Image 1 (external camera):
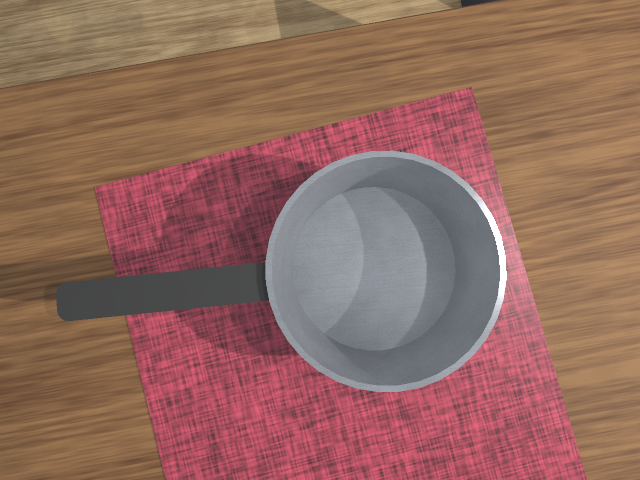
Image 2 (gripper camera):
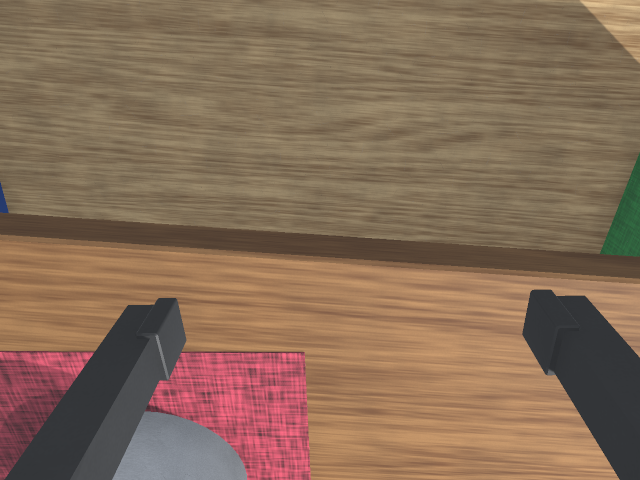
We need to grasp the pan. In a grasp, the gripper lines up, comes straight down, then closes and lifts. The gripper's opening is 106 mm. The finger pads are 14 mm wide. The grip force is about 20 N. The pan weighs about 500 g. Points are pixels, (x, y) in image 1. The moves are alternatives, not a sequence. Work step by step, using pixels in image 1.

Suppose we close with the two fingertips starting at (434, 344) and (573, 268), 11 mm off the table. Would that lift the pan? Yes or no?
Way in: a finger hits the pan at (450, 372).
Answer: No

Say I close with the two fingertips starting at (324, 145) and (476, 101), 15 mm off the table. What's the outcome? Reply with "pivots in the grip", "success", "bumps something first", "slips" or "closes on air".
Way in: clear.
Between the pads: nothing. They close 13 mm to the side of it.
Answer: closes on air
